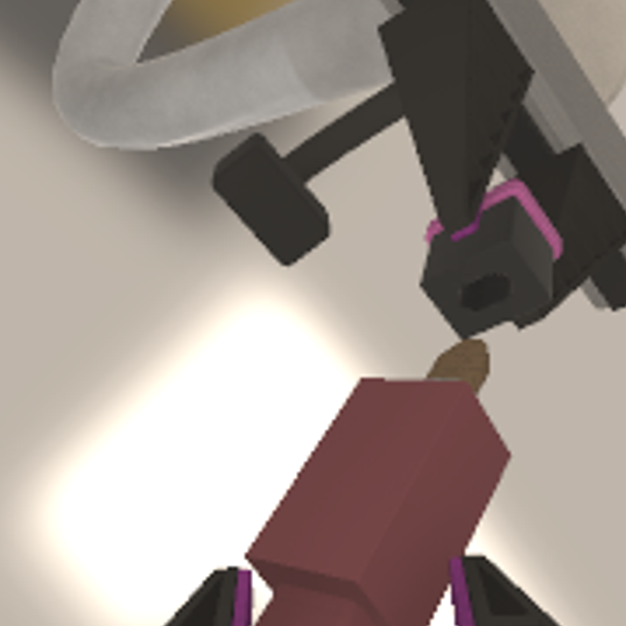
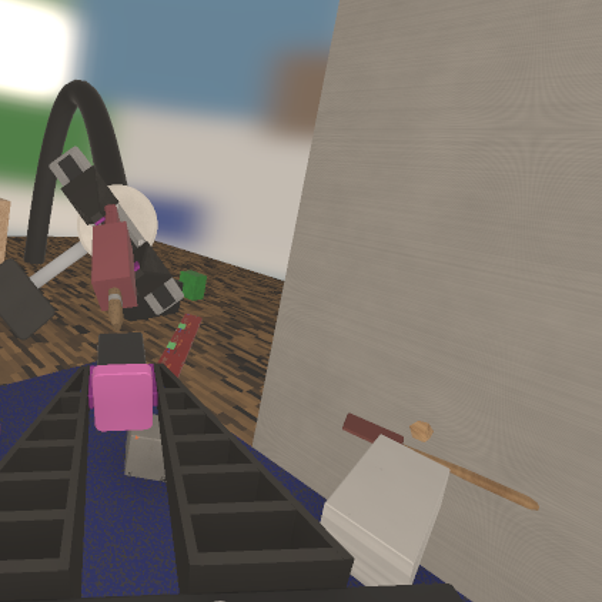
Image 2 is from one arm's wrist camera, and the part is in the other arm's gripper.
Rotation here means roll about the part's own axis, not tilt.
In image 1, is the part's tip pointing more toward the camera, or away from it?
Away
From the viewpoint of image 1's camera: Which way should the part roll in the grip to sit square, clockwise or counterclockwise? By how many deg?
31.4° clockwise
